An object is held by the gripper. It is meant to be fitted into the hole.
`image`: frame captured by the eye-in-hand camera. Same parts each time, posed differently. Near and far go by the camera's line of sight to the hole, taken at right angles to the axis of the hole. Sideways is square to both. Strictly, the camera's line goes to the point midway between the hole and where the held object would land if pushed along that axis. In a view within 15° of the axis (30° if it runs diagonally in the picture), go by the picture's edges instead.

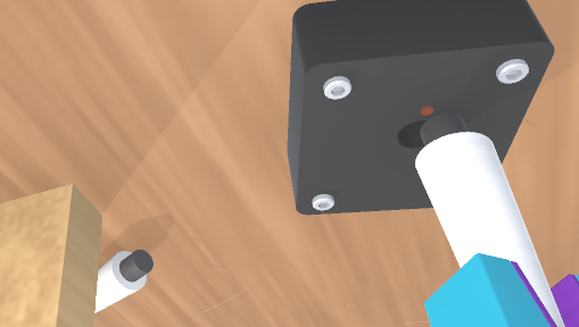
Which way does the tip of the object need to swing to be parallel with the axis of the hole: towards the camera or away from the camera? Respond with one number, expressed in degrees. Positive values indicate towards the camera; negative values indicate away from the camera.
2
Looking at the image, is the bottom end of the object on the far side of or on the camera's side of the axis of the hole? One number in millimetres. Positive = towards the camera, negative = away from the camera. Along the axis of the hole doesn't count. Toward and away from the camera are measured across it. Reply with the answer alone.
1
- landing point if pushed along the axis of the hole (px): (440, 125)

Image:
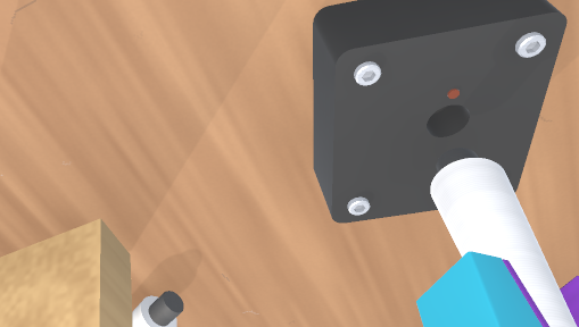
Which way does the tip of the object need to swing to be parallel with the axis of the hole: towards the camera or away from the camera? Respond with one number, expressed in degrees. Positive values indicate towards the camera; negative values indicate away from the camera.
11
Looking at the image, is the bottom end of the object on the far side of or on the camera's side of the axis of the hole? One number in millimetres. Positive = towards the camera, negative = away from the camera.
-5
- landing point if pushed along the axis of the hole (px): (443, 142)

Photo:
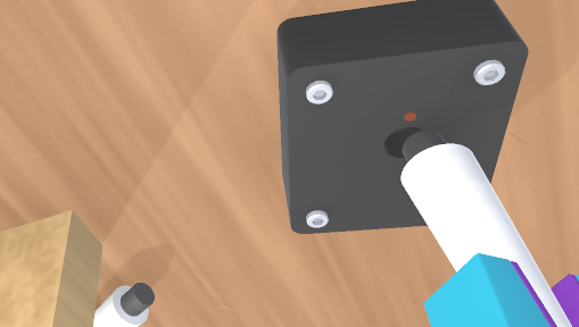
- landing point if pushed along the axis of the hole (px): (421, 142)

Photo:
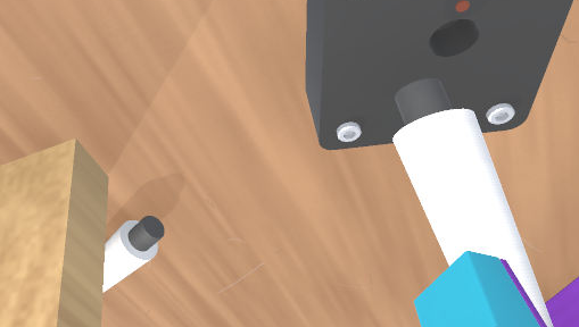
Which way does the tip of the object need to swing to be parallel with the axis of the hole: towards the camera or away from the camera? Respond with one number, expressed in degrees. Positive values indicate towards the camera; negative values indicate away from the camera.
-21
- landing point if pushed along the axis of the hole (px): (403, 59)

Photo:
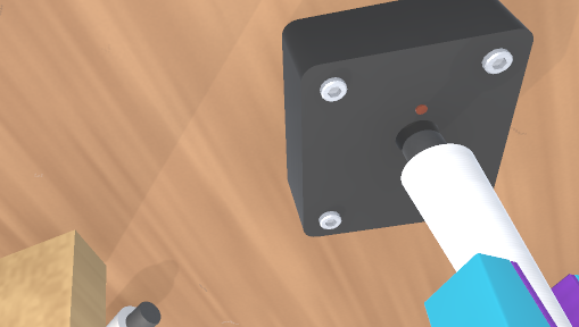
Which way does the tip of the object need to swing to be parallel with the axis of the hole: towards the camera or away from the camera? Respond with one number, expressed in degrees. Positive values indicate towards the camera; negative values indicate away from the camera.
0
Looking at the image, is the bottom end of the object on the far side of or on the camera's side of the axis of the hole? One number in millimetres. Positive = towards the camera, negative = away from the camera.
0
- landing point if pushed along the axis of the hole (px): (417, 136)

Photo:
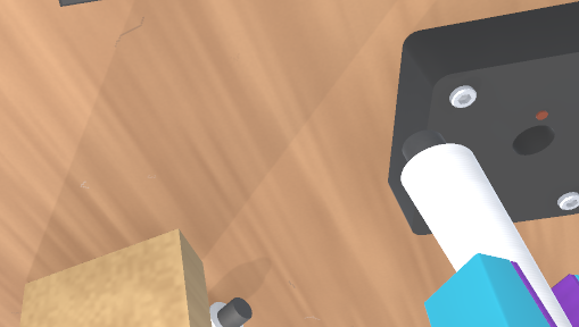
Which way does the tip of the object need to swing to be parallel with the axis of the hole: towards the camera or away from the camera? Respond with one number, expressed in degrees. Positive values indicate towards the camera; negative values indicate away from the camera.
0
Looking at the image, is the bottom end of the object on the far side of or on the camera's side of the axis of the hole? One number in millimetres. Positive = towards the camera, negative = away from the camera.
23
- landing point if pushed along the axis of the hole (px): (407, 119)

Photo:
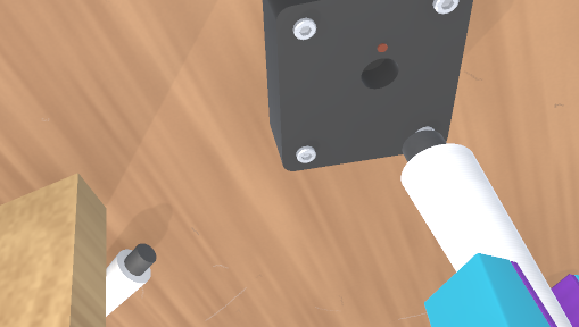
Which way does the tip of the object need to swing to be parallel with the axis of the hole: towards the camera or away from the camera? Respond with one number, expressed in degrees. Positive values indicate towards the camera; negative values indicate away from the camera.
0
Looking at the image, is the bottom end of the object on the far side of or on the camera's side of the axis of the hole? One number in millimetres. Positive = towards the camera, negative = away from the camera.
0
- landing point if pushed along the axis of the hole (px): (379, 73)

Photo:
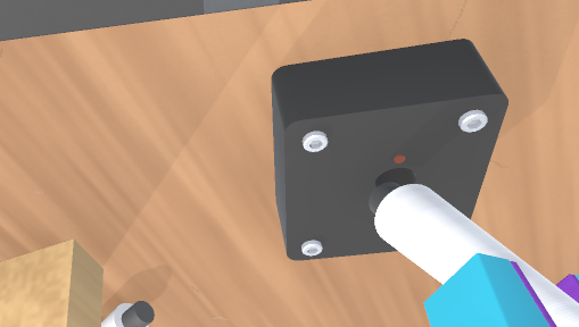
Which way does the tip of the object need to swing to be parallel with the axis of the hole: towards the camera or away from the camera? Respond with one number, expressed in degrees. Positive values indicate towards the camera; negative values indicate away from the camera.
19
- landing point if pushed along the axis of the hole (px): (380, 184)
